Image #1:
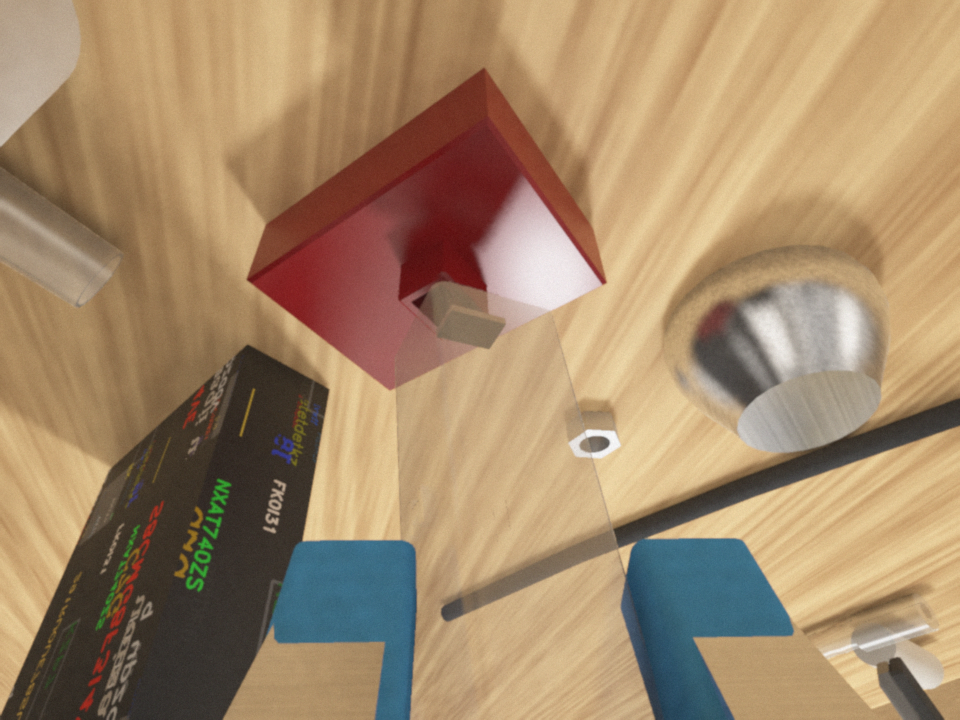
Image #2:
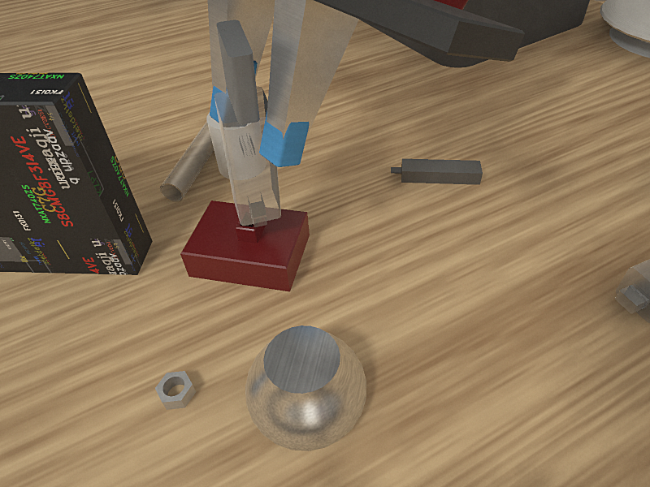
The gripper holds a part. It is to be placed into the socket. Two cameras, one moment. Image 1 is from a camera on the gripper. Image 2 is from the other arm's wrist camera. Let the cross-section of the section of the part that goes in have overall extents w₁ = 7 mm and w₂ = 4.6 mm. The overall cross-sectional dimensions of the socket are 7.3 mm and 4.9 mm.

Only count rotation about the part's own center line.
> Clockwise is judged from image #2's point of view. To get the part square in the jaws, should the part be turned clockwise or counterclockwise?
counterclockwise
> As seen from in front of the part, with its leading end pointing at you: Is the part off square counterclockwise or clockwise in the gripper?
counterclockwise
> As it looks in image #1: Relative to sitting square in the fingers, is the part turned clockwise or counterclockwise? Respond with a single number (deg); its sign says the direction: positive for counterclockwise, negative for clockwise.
-22.4
